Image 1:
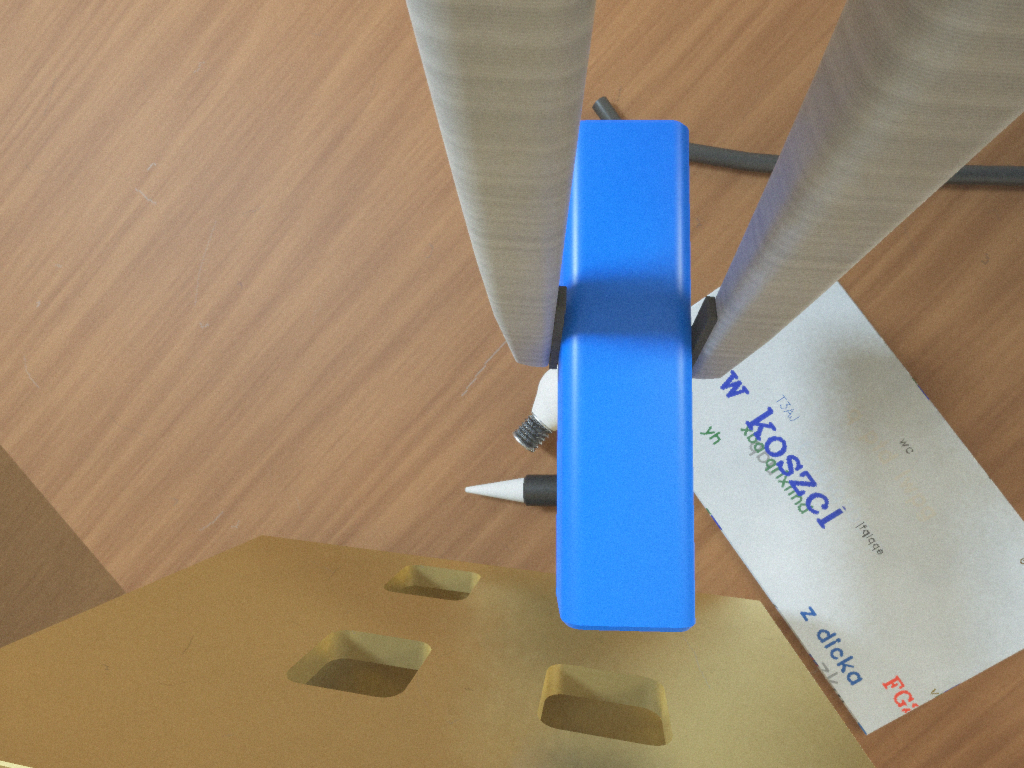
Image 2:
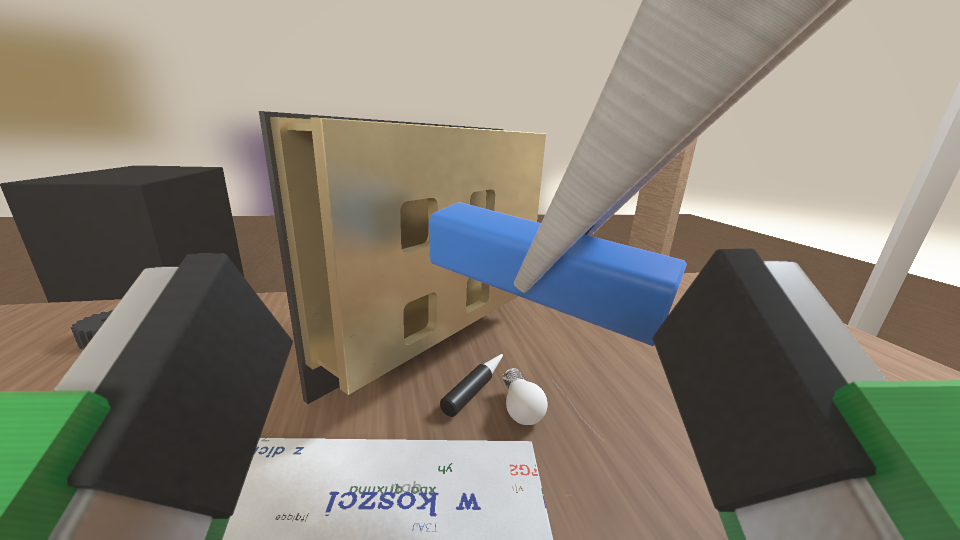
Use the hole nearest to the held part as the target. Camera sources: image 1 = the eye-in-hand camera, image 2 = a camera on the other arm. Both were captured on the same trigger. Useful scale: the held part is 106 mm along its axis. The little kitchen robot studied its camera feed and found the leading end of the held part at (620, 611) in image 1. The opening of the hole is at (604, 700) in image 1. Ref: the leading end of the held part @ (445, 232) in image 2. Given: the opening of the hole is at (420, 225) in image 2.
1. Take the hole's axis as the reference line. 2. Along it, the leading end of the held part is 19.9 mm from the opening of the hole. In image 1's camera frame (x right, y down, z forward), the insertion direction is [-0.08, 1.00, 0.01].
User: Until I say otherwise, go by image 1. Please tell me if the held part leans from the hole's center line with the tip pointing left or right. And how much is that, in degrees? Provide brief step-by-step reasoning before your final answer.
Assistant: Tip at (620, 611)
50 mm back along its center line: (619, 385)
If it were straight, that would be at (637, 385)
The difference has a component of 18.1 px left
At about 4.57 px/mm, that's 18.1 / 4.57 = 4.0 mm
Its back end leans asin(4.0 / 50) = 5° that way, so its tip points right
=> Right, 5°
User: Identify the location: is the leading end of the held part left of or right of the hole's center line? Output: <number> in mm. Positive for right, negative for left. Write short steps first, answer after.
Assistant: Tip at (620, 611), hole at (604, 700)
Gap along the axis ≈ 19.9 mm
Pushed straight in, it lands at (613, 701)
Its miss has a component of 9.2 px right
Scale that way ≈ 4.66 px/mm
Offset = 9.2 / 4.66 = 2.0 mm
=> +2.0
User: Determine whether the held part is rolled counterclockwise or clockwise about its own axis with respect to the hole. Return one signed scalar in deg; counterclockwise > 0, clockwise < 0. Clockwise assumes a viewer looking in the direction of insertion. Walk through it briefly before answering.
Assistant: Across its tip, its midline runs from (563, 610) to (677, 613)
Matched to the hole, that would run from (563, 608) to (678, 615)
So it's rolled about 8° counterclockwise
=> +8
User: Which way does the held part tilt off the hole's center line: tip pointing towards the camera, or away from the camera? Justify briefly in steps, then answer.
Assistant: If it were straight, the held part would be seen about 69° from end-on
It's seen about 74° from end-on
Its back end leans 74 - 69 = 5° away from the camera, so its tip points towards the camera
=> Towards
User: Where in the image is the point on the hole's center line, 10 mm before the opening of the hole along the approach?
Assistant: (607, 655)
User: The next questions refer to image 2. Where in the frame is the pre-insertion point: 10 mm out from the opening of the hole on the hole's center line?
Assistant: (433, 228)
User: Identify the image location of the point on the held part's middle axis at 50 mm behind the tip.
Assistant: (534, 260)
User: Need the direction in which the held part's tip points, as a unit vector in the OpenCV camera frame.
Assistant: [-0.83, -0.30, 0.47]
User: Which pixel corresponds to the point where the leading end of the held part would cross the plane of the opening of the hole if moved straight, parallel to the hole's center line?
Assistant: (417, 225)
